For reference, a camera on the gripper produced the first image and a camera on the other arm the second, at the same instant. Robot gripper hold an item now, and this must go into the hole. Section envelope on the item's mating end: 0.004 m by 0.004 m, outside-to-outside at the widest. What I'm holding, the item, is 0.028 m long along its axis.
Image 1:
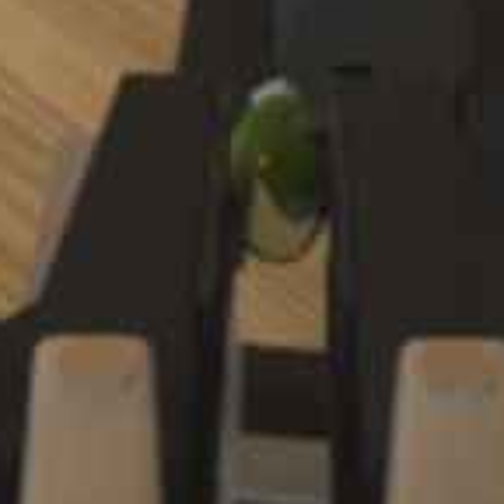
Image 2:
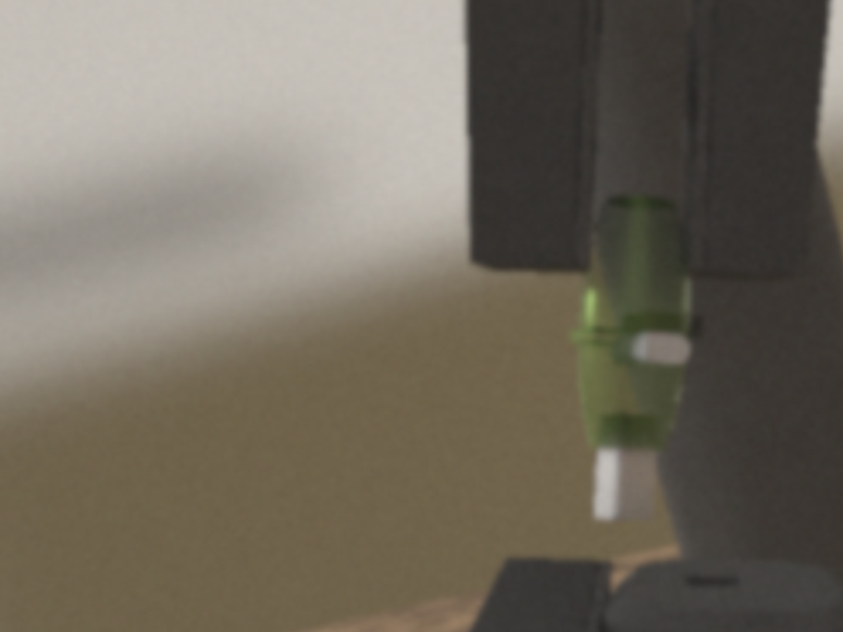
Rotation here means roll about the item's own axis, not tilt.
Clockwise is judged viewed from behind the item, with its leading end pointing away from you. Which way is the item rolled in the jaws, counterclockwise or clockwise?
counterclockwise
